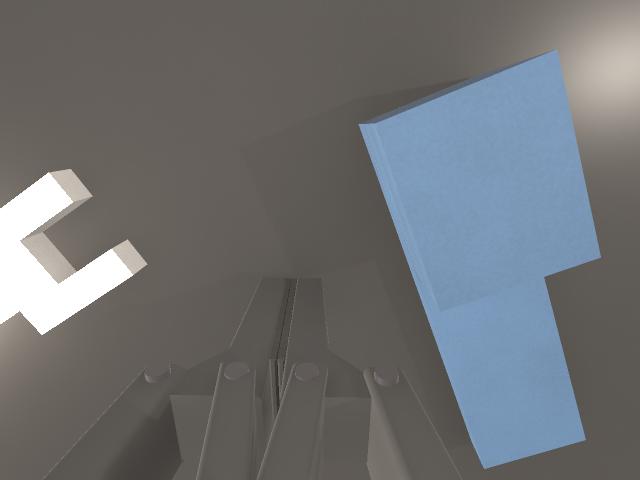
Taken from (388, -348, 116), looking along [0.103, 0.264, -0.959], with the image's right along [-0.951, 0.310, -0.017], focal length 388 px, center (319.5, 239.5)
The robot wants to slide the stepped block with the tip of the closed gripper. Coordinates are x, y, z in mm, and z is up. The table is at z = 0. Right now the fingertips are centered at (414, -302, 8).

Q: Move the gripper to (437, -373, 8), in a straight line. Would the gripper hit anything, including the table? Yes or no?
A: No
